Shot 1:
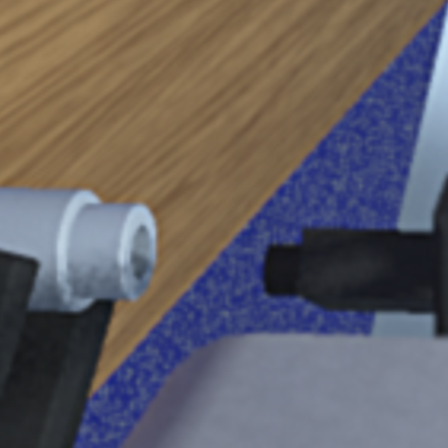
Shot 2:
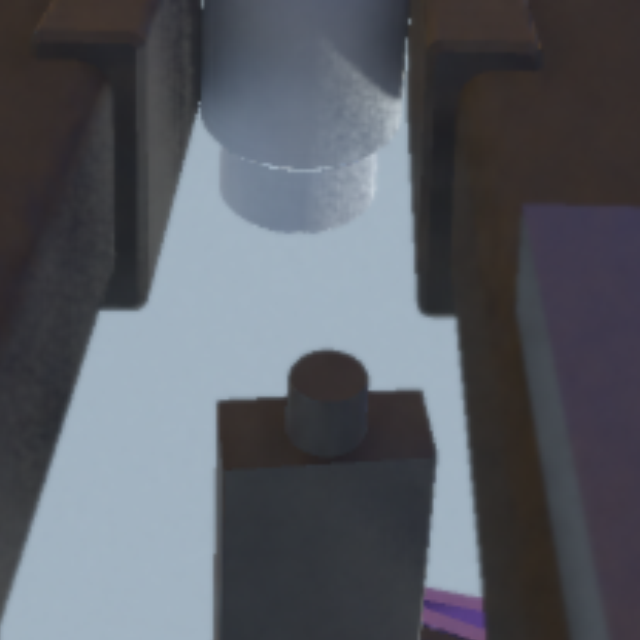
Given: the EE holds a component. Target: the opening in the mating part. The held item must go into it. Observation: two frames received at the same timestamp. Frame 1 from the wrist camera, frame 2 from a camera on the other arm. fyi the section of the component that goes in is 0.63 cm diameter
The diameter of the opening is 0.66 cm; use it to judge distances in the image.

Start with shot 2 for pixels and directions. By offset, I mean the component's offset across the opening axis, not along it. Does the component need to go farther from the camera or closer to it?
Farther from the camera, by 2 mm.

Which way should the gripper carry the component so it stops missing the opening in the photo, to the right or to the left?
It should carry it to the left.

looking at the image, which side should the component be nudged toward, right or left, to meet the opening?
left
